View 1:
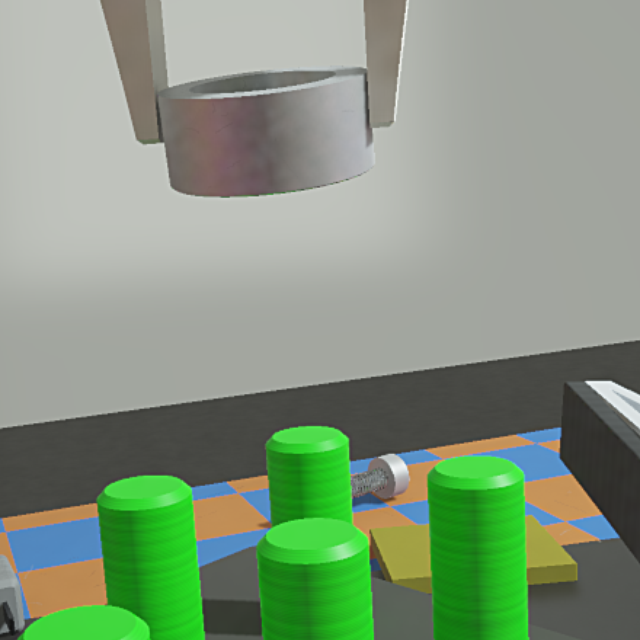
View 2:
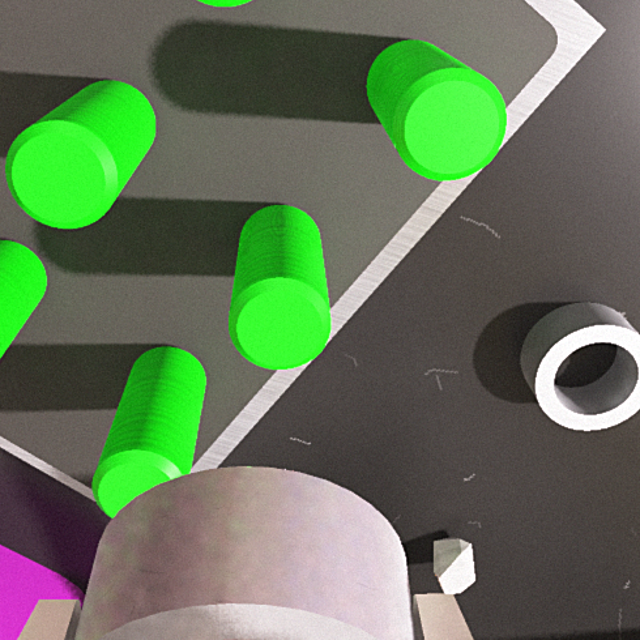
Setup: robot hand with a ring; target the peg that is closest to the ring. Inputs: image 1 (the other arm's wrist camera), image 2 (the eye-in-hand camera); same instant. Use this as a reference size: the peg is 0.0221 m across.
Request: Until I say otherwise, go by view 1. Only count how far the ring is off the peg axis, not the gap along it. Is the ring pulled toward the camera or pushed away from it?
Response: pushed
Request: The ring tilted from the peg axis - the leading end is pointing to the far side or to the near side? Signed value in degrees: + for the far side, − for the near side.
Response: 10
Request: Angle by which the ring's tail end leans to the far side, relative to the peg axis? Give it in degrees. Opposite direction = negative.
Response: -10
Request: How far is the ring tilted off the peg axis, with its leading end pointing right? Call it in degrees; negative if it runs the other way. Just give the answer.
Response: 2
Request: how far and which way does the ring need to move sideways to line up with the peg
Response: 3.0 mm right
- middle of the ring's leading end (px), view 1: (272, 173)
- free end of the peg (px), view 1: (311, 533)
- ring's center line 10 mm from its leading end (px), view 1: (266, 119)
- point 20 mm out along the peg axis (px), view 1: (305, 434)
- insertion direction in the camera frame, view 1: [0.07, 0.98, 0.19]
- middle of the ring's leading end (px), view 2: (251, 571)
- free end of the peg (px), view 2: (279, 329)
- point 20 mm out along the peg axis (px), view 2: (279, 378)
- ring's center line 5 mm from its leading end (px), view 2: (249, 609)
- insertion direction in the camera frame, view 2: [-0.01, -0.37, 0.93]
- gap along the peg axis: 70.0 mm
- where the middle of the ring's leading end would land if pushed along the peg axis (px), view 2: (263, 319)
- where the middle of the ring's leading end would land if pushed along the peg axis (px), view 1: (296, 529)
